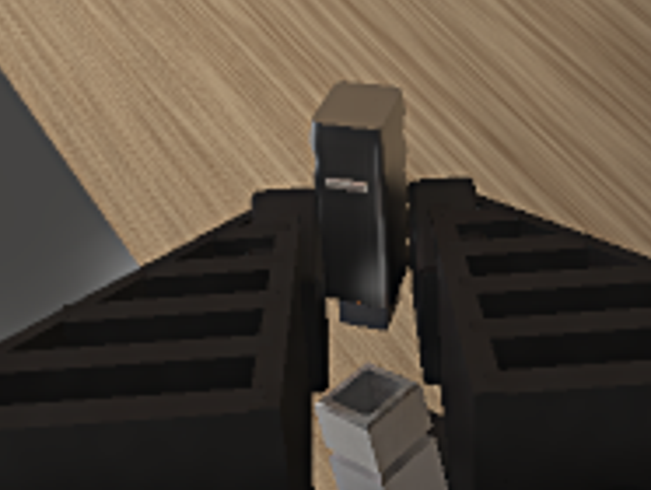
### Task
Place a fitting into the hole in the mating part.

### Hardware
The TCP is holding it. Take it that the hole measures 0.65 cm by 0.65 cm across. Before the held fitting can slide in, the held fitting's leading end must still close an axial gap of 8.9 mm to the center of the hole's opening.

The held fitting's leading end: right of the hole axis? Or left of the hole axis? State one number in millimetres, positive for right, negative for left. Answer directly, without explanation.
2.9

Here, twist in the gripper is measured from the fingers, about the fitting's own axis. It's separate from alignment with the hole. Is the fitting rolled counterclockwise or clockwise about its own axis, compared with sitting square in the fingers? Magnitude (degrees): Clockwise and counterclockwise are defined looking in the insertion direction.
Unclear from this view: somewhere between 31° clockwise and 3° clockwise. I'd look again from closer, or from another side.

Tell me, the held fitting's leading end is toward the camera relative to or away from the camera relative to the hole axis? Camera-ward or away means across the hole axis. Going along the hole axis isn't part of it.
away

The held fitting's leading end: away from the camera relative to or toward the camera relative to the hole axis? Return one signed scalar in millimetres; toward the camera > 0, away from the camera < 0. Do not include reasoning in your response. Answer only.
-2.1

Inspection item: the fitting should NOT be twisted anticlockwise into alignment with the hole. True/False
True

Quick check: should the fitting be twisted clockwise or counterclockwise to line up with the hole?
clockwise

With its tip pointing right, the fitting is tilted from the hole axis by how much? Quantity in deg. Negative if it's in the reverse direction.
-8

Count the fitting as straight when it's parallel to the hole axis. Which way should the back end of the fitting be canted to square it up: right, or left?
It should be canted left.

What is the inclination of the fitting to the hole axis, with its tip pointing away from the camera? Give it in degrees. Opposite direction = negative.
10

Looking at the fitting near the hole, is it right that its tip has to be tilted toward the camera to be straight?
Yes

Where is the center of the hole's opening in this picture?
(367, 391)

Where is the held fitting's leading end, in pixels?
(370, 311)

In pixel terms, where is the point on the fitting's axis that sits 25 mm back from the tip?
(359, 131)

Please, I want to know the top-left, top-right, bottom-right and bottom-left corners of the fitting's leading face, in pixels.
(355, 292), (401, 299), (387, 332), (340, 324)

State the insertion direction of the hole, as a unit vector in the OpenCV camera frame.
[0.22, 0.93, 0.28]

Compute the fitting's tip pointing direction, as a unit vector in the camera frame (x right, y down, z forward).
[0.05, 0.90, 0.43]

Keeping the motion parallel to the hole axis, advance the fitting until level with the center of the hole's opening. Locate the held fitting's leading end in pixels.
(387, 375)

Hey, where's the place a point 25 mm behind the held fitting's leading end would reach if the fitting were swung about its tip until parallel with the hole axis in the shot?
(321, 120)
